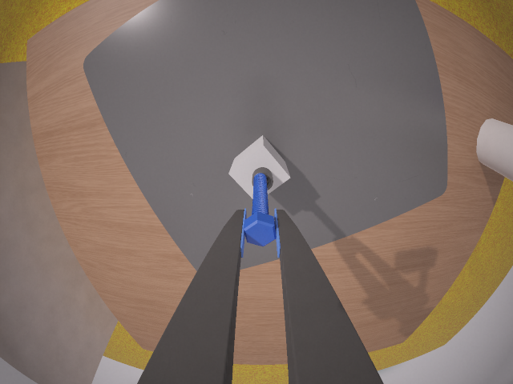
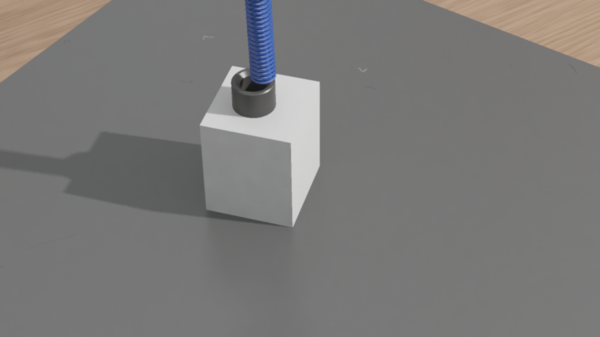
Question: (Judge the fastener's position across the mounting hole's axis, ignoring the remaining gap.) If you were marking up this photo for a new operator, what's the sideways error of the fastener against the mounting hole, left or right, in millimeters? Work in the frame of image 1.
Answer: Left, 2 mm
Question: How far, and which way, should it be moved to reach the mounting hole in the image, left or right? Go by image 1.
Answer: 2 mm right
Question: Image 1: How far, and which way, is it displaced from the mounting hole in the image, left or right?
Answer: 2 mm left
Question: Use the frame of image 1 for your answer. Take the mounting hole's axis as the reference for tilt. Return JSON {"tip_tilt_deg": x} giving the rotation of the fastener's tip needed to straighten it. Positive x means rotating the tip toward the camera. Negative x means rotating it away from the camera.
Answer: {"tip_tilt_deg": -2.5}
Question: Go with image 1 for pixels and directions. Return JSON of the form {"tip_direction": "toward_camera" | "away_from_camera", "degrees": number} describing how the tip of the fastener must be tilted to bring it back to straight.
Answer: {"tip_direction": "away_from_camera", "degrees": 2.5}
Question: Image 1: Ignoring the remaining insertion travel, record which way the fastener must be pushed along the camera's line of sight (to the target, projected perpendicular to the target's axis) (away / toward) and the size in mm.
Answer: Away, 5 mm
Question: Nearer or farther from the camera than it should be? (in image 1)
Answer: nearer
